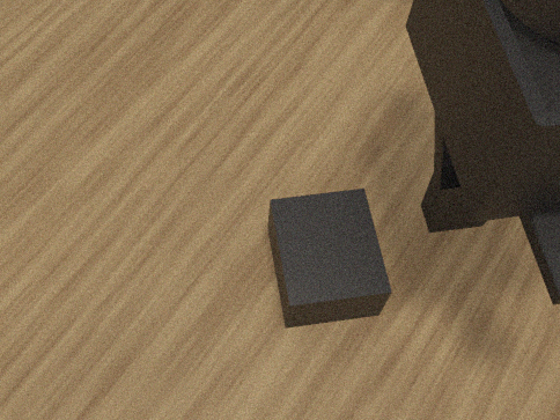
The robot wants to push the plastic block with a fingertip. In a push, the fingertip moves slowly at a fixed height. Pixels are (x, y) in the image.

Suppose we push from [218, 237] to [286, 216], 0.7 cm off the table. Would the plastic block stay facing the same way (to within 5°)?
No

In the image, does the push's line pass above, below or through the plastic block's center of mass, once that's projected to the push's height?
Above it

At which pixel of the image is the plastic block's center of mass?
[325, 258]

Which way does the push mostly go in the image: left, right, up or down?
right
